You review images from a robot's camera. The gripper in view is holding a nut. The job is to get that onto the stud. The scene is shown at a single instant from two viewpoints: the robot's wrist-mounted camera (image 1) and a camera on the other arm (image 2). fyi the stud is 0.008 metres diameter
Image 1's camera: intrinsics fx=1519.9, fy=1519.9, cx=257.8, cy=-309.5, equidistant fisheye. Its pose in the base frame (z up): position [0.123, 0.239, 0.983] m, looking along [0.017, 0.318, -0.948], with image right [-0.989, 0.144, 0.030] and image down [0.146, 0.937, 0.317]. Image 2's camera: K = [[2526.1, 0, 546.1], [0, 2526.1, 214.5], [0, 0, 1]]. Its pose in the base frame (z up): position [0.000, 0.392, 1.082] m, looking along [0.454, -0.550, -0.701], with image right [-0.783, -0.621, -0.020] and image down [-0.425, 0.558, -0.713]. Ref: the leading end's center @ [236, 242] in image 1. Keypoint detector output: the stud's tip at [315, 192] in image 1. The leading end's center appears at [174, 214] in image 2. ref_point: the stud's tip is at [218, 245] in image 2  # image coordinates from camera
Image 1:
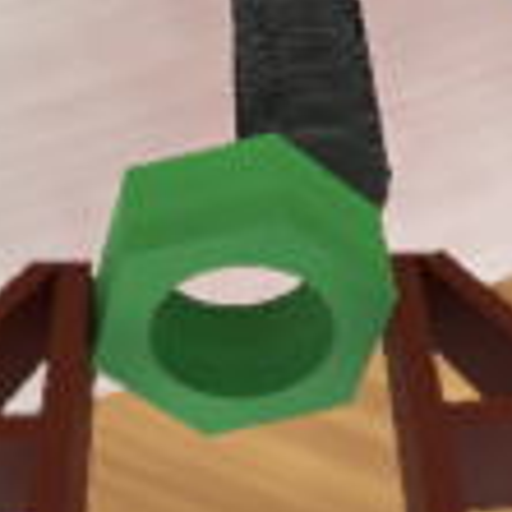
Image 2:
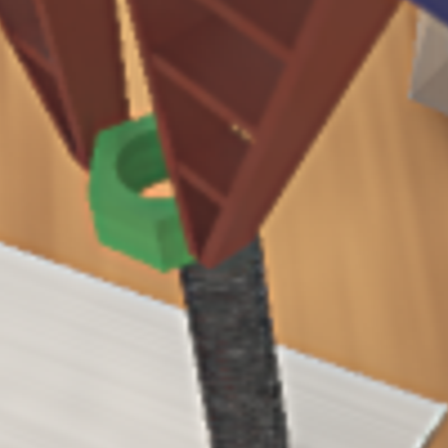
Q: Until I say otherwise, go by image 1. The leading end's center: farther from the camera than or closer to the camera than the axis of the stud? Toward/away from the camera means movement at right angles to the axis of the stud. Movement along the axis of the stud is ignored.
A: Farther

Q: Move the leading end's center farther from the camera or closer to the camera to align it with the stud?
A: Closer

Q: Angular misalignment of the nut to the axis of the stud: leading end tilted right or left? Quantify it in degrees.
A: 1 degree left

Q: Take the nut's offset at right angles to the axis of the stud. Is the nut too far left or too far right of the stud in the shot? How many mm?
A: Left, 4.1 mm

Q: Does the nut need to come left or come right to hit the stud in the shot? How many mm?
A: Right, 4.1 mm

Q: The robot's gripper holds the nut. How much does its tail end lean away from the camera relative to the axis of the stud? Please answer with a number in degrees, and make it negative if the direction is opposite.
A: 2
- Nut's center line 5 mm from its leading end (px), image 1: [240, 309]
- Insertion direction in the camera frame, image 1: [-0.03, -0.32, 0.95]
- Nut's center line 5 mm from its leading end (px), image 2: [167, 176]
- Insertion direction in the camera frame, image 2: [0.02, 0.71, 0.70]
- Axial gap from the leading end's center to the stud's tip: 2.1 mm
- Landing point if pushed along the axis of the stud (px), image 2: [177, 230]
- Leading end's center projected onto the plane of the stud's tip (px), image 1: [235, 217]

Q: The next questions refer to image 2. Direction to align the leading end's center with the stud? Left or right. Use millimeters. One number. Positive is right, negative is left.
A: 3.4

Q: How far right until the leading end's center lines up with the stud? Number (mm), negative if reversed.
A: 3.4
